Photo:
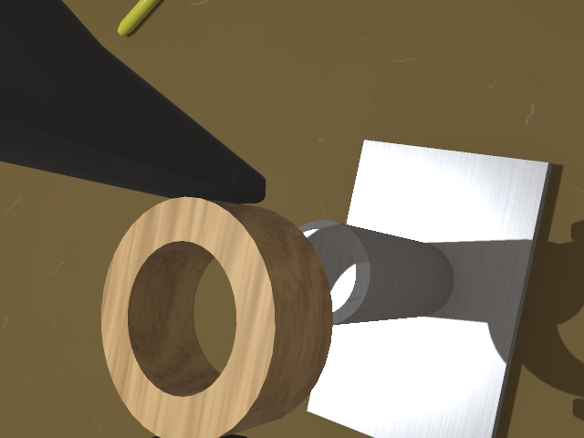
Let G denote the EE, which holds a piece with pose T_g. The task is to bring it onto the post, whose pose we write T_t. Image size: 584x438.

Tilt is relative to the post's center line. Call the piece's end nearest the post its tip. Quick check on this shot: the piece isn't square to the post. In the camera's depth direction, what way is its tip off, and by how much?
Toward the camera, 6°

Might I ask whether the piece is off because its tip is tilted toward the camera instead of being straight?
Yes

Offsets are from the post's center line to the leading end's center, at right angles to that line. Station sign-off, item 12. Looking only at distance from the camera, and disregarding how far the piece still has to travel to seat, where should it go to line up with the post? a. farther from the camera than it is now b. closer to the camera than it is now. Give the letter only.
b

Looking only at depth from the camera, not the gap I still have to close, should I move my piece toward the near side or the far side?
Toward the near side.

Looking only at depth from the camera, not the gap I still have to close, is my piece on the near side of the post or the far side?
It's on the far side.

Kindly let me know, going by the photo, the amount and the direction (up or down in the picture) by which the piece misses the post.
Down, 7.3 mm

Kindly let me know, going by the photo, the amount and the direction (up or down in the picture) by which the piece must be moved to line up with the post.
Up, 7.3 mm

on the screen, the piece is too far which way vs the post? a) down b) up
a
